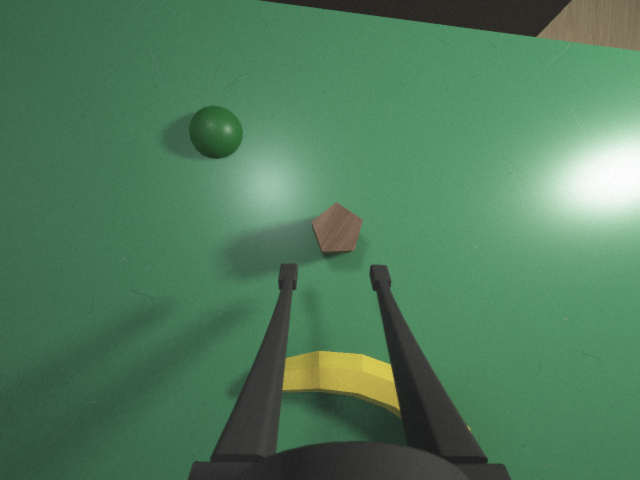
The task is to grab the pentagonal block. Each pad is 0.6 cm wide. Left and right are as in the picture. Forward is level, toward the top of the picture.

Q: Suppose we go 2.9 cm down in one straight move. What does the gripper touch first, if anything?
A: Nothing
